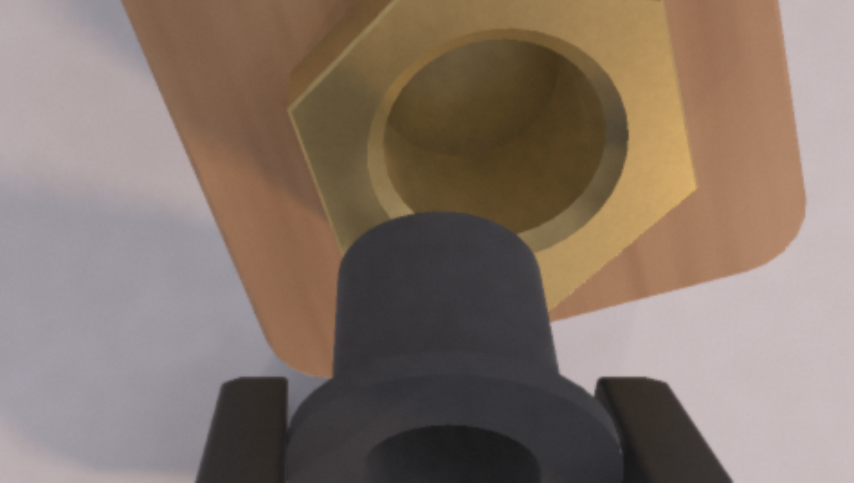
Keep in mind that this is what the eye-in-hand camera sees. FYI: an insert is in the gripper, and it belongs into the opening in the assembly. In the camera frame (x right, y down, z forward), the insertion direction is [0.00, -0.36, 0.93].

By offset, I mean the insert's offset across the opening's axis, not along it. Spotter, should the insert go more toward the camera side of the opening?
Yes
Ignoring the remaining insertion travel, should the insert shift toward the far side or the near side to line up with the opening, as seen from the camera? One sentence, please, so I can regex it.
It should shift toward the near side.
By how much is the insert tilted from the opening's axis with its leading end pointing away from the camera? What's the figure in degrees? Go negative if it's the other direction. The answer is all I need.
-12
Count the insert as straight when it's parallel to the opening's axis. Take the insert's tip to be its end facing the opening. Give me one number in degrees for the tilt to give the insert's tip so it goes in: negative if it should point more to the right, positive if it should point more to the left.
+8°
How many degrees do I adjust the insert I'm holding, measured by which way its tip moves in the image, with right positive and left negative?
-8°
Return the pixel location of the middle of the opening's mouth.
(497, 150)
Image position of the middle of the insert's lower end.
(438, 283)
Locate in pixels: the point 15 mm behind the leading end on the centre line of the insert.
(447, 421)
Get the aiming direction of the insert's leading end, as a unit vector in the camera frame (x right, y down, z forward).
[0.07, -0.57, 0.82]
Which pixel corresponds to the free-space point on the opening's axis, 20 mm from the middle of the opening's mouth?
(545, 264)
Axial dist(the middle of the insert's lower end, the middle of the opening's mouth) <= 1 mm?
No
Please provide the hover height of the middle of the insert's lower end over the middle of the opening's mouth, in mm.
8.2 mm
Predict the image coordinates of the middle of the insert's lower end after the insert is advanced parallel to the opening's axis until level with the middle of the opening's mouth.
(427, 237)
